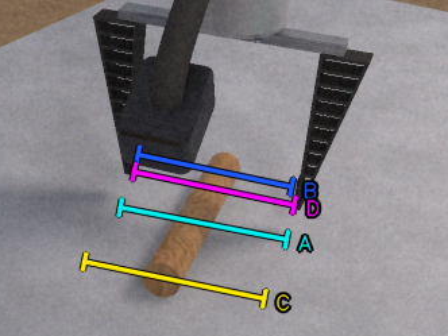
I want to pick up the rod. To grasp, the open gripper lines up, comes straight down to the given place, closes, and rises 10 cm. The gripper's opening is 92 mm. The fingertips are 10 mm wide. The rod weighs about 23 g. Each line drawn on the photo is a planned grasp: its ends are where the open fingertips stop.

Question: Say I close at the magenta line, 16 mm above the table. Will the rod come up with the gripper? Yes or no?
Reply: No
